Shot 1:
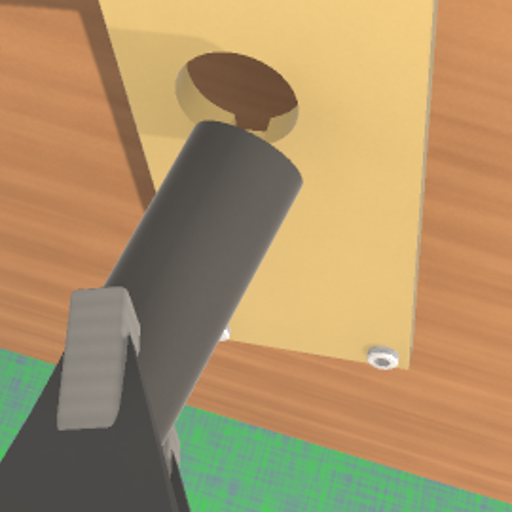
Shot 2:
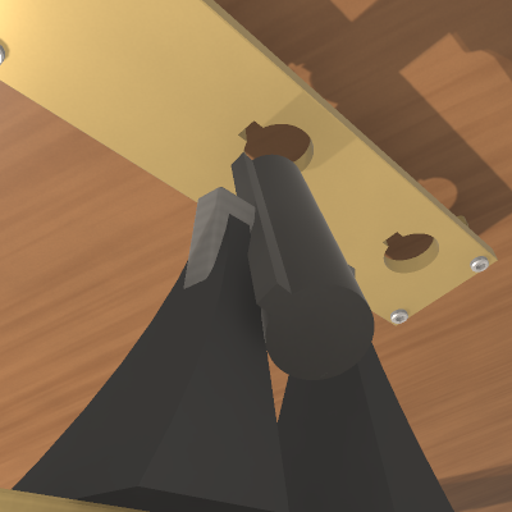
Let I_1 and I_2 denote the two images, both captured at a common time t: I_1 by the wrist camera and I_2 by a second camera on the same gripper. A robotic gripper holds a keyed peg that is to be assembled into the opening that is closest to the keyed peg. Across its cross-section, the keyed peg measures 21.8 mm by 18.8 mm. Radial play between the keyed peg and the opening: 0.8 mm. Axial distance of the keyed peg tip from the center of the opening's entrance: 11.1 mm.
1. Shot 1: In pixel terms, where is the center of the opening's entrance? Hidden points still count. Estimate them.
(236, 101)
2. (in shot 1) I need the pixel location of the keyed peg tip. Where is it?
(247, 157)
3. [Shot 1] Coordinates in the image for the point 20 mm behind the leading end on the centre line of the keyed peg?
(185, 269)
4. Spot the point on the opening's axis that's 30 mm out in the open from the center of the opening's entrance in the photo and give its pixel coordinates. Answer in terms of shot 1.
(183, 250)
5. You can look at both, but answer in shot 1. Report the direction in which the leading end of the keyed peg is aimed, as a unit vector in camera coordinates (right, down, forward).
[0.47, -0.86, 0.18]
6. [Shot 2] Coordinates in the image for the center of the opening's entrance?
(279, 153)
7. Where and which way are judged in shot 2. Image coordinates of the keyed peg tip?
(270, 186)
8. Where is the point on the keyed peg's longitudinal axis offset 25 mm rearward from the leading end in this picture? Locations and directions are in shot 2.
(282, 221)
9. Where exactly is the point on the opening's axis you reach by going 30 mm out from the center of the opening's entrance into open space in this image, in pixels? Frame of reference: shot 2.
(291, 224)
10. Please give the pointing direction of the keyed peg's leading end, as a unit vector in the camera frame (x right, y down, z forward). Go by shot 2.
[-0.21, -0.35, 0.91]
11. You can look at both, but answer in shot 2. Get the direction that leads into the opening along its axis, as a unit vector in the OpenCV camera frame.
[-0.18, -0.66, 0.73]
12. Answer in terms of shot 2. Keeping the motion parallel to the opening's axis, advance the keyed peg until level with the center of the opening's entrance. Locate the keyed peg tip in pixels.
(266, 162)
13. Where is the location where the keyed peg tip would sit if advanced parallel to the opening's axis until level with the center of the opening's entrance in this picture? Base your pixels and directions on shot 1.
(265, 105)
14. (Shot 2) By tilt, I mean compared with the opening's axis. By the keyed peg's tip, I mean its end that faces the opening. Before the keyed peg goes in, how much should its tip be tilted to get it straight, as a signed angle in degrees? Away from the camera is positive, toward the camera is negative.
-20°
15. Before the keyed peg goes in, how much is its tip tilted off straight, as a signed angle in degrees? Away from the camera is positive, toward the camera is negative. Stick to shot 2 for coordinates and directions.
+20°
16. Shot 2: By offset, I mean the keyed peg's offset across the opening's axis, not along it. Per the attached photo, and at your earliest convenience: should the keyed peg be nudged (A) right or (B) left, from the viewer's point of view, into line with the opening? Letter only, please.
A
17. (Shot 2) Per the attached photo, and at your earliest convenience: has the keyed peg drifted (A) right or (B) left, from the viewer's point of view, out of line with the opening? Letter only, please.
B
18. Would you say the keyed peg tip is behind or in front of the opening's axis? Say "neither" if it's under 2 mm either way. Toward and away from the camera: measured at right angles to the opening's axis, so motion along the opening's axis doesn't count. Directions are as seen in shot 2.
behind
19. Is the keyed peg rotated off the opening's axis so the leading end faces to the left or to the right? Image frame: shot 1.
right
